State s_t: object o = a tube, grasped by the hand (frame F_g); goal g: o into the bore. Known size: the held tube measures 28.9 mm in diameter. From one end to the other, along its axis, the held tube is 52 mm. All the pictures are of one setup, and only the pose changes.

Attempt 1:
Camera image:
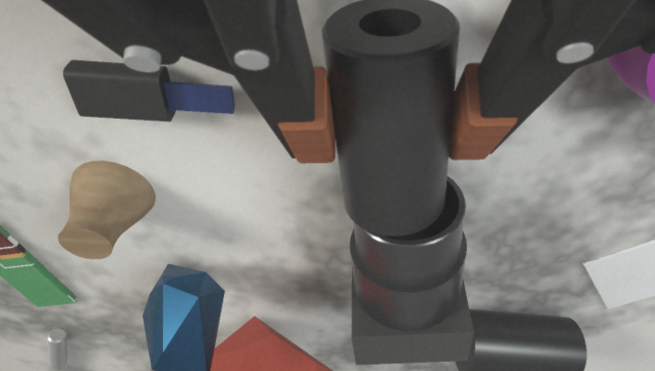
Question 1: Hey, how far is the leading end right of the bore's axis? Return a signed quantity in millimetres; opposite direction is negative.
-4.0
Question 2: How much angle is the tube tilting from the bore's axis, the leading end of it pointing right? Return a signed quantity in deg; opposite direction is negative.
0
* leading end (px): x=393, y=196

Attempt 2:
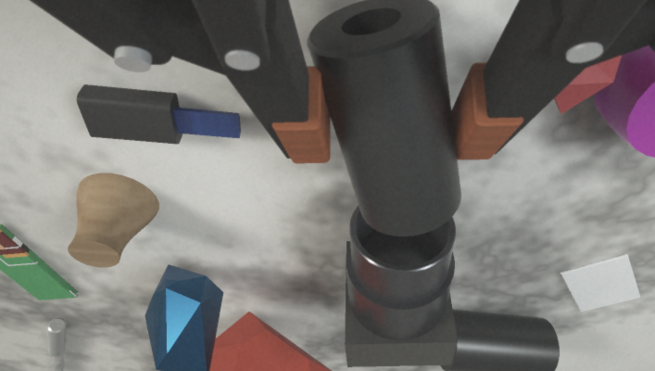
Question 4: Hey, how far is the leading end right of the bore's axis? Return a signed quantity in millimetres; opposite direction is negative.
1.5
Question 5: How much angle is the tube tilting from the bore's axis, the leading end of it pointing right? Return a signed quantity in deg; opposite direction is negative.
12
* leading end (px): x=409, y=198

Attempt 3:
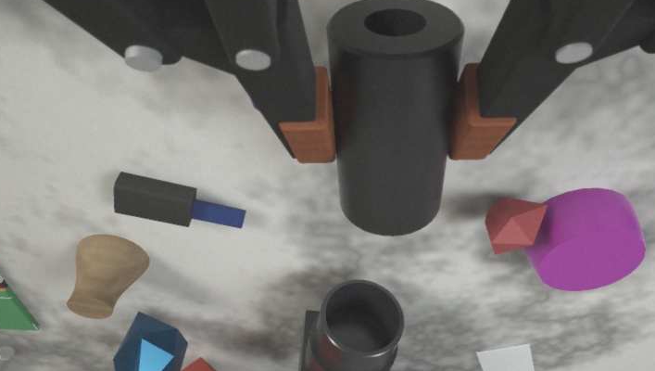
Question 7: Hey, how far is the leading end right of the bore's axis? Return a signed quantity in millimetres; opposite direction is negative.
-4.5
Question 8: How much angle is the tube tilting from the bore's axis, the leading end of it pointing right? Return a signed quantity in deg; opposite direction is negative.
12
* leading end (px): x=389, y=197

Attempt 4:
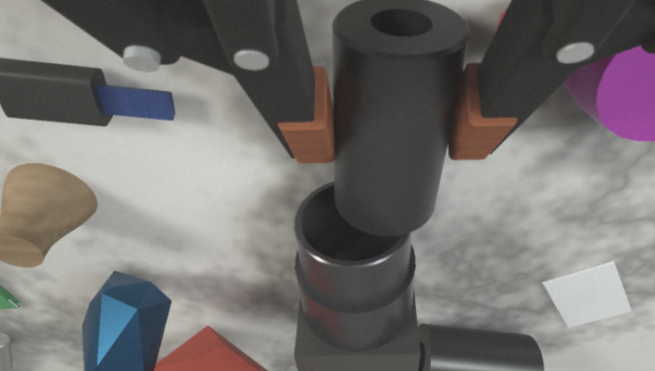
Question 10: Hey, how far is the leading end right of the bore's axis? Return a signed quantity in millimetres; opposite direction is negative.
9.1
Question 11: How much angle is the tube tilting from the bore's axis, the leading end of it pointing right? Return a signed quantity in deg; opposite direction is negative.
-3
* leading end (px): x=384, y=197

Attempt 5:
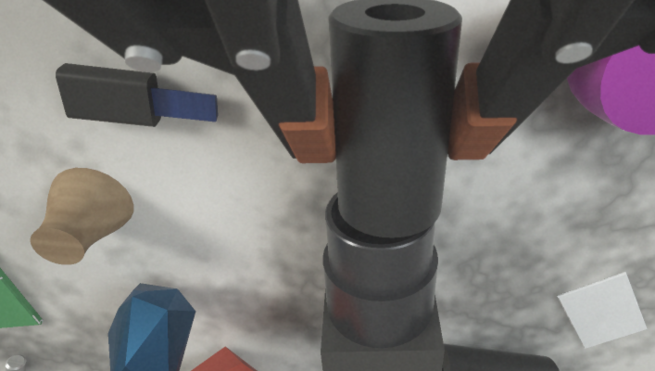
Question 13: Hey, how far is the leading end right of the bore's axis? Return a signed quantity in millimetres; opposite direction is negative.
2.7
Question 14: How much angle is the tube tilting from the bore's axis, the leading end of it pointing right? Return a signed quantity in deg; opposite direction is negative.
-1
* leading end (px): x=389, y=202

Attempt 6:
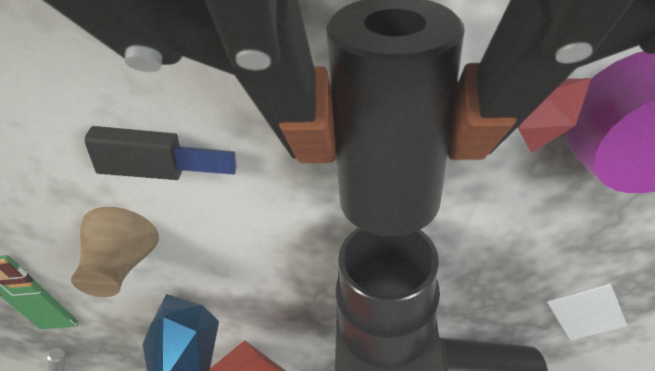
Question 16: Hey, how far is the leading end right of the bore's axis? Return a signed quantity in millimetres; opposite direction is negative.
0.0
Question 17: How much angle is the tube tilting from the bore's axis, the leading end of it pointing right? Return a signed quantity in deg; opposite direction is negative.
0
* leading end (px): x=389, y=197

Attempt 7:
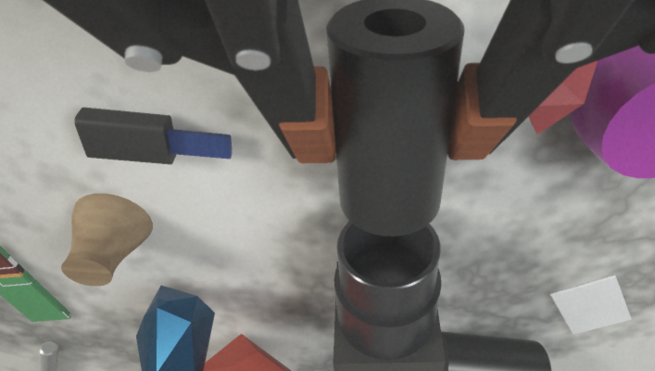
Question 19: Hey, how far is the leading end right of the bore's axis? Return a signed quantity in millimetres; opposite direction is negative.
0.0
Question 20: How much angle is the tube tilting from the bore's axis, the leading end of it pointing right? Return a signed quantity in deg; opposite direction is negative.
0
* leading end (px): x=389, y=197

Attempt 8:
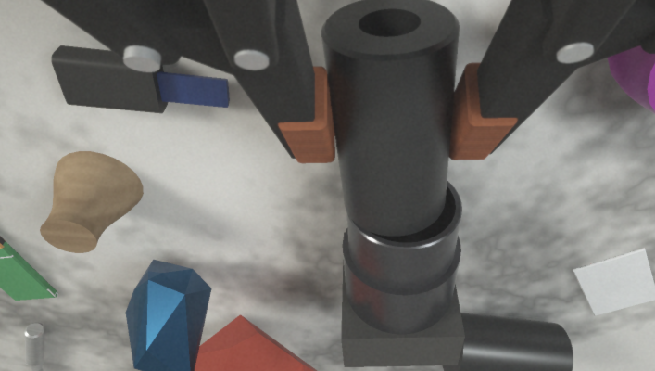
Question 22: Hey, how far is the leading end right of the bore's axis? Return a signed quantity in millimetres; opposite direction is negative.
-2.8
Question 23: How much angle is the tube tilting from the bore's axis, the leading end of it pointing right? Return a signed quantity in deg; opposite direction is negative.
3
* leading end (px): x=394, y=196
